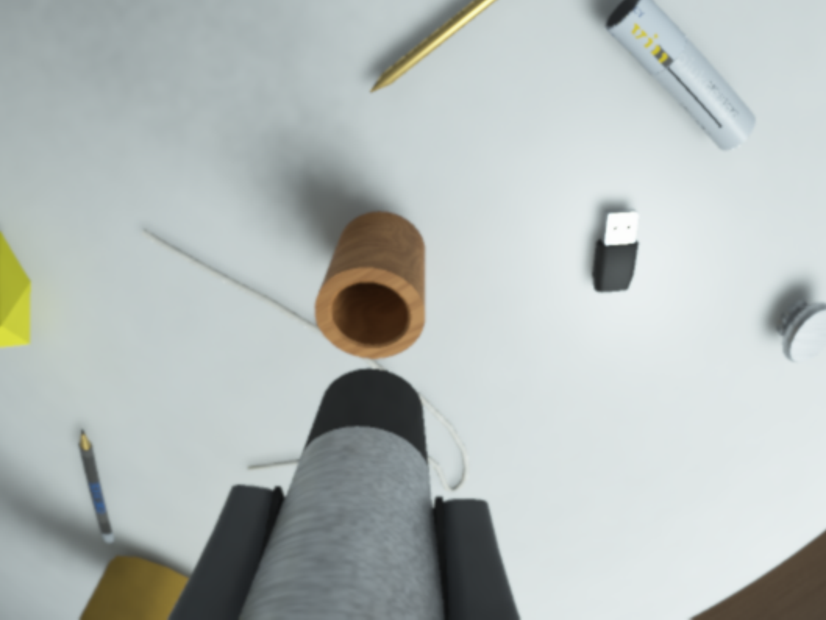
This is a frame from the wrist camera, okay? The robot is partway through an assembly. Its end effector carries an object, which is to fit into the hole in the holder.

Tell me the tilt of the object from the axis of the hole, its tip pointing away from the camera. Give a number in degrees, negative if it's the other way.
17
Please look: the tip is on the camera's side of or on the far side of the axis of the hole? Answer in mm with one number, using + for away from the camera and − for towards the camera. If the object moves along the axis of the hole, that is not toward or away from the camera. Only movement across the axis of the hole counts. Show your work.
Tip at [371, 411], hole at [369, 315]
Gap along the axis ≈ 46.3 mm
Pushed straight in, it lands at [386, 302]
Its miss has a component of 15.7 px towards the camera
Scale that way ≈ 2.89 px/mm
Offset = 15.7 / 2.89 = 5.4 mm
Answer: -5.4
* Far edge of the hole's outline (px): [364, 345]
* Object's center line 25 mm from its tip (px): [363, 474]
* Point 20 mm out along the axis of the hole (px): [361, 356]
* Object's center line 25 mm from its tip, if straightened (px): [359, 502]
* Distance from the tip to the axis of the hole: 6.9 mm
